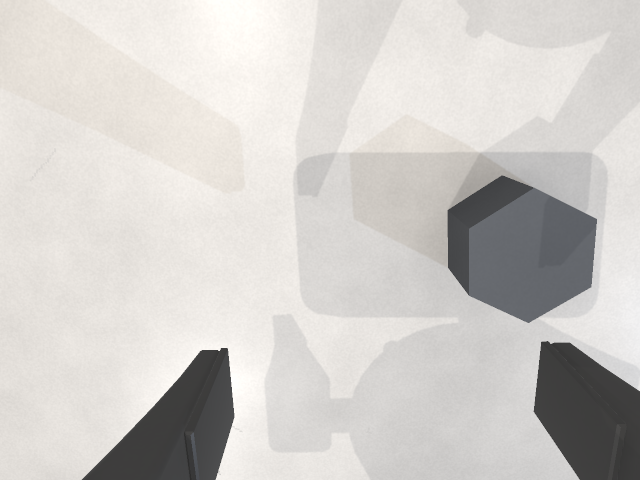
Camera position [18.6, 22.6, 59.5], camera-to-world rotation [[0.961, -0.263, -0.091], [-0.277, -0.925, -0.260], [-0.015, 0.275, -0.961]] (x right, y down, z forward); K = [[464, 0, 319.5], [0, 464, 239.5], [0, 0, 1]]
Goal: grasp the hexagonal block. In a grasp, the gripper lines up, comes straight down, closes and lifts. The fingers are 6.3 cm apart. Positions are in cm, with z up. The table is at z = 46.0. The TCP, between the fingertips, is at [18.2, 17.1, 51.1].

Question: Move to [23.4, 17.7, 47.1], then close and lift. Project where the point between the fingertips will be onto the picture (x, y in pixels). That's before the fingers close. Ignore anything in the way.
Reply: [543, 234]

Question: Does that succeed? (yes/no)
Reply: yes
